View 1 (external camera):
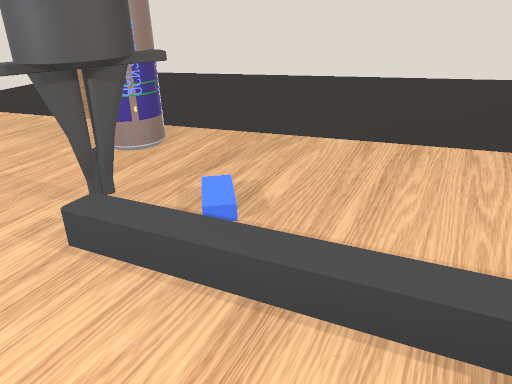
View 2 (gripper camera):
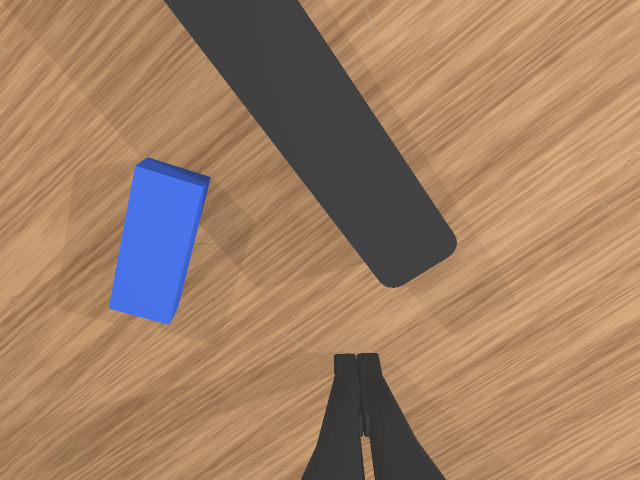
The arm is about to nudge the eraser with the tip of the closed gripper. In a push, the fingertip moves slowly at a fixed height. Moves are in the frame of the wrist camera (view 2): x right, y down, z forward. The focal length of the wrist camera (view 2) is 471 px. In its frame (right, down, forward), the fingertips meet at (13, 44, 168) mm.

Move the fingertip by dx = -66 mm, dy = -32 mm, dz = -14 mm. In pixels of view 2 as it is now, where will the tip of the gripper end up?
(159, 276)

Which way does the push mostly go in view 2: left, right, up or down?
left

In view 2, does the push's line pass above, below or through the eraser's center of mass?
Below it

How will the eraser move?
It slides, and turns clockwise by about 30° (seen from above).

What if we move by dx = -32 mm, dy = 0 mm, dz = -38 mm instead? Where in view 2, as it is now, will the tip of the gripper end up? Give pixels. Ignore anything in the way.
(251, 398)

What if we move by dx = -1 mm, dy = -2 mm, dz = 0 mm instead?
(354, 357)
